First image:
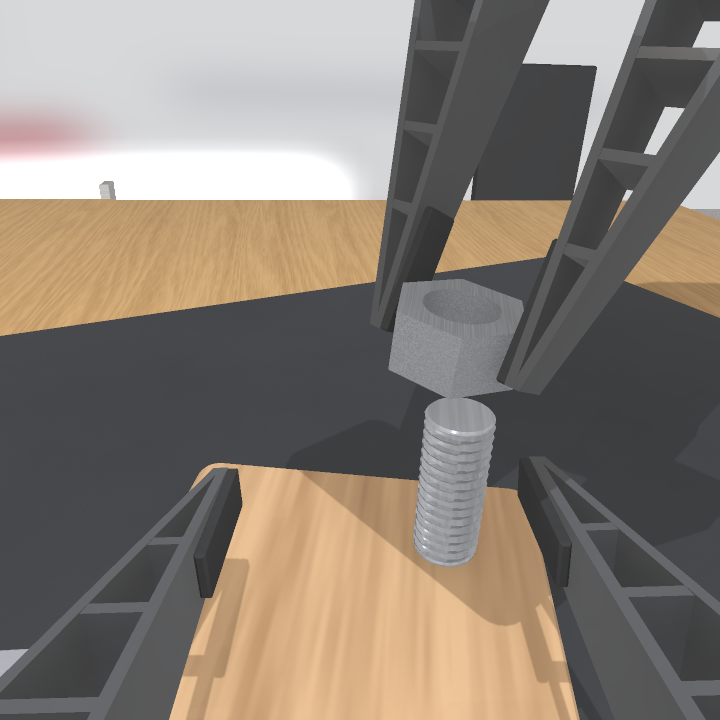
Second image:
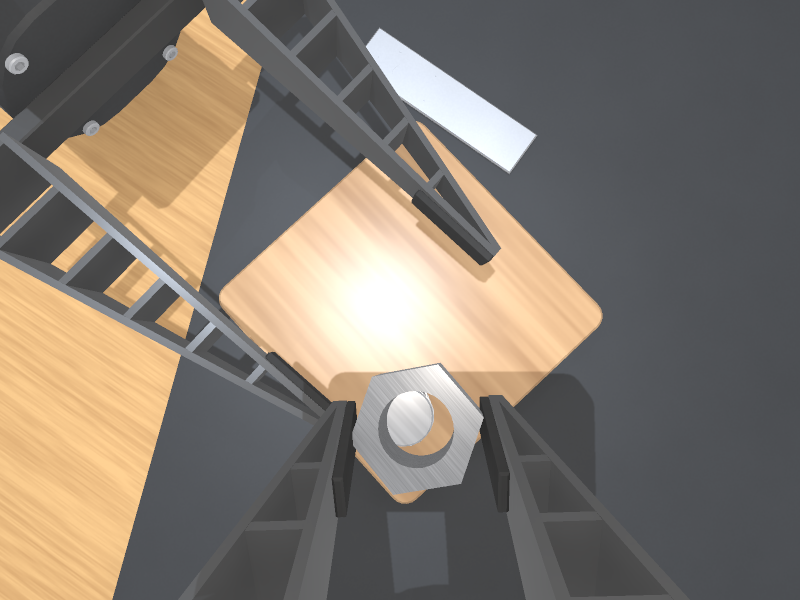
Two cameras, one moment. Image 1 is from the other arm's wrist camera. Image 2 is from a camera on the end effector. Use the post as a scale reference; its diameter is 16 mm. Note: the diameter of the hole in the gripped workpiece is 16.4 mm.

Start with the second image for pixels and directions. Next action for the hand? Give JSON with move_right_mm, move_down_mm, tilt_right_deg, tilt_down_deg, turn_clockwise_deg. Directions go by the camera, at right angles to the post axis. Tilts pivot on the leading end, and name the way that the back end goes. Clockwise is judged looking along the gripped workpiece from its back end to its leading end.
{"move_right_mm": -4.1, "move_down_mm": 0.3, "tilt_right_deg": 5, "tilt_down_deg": -1, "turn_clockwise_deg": 0}
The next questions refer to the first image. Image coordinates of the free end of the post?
[460, 413]
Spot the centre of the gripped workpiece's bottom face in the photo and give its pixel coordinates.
[450, 362]
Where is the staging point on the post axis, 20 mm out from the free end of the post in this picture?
[471, 330]
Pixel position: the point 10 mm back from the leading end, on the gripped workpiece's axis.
[458, 321]
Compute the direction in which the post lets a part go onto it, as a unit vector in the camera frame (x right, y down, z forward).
[-0.03, 0.89, 0.45]
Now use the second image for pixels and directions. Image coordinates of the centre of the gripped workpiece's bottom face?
[420, 420]
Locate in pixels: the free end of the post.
[404, 416]
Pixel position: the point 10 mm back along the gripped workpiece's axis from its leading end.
[417, 426]
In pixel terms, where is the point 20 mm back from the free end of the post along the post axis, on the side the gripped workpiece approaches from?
[402, 427]
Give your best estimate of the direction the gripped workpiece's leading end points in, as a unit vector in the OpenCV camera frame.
[0.11, 0.07, 0.99]
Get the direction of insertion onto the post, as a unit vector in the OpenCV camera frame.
[0.02, 0.08, 1.00]
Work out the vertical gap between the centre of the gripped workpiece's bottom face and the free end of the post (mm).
11 mm
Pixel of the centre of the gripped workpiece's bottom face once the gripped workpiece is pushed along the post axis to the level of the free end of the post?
[419, 415]
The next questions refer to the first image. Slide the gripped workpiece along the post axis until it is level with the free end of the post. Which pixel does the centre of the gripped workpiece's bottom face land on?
[445, 406]
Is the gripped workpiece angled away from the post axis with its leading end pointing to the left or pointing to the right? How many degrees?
left, 4.6 deg
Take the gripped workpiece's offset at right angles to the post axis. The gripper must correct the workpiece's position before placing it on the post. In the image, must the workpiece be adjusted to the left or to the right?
To the right
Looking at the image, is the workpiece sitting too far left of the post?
Yes
